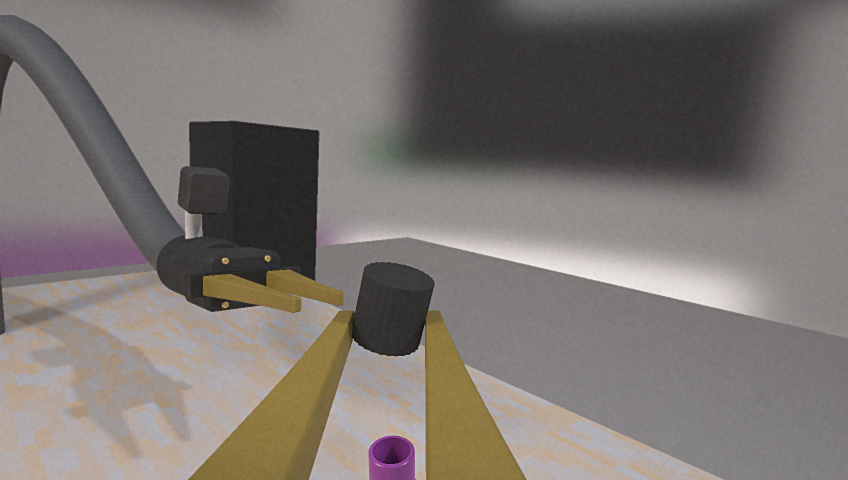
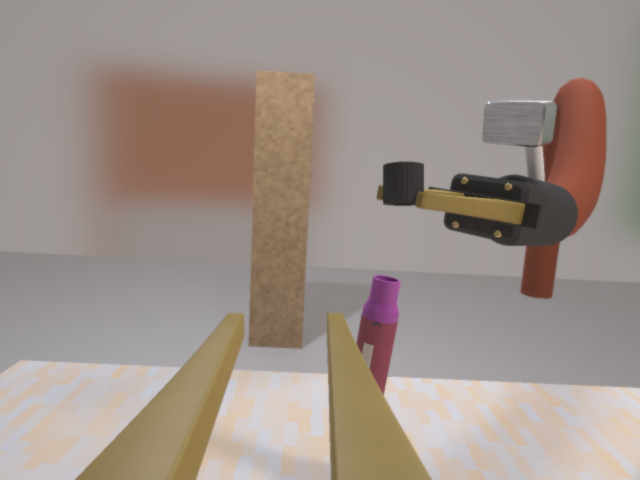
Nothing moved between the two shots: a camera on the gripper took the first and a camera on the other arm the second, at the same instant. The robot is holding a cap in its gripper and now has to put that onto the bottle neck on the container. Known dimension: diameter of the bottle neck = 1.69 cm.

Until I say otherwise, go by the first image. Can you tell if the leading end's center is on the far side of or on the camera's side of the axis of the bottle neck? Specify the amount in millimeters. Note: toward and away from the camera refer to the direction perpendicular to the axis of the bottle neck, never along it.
0.6 mm to the camera's side
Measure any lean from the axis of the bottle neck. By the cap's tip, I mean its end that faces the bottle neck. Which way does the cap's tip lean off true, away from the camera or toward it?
Away
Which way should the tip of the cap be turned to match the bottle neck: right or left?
Right
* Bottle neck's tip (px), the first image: (391, 450)
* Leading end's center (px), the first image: (385, 337)
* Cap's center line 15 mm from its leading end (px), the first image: (394, 297)
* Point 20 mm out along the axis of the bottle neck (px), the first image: (390, 402)
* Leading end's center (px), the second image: (403, 204)
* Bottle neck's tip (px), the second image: (386, 278)
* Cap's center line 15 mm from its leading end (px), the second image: (403, 178)
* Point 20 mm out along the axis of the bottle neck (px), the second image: (393, 246)
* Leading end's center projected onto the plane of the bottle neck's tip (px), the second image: (389, 279)
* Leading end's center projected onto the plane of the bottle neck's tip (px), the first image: (388, 451)
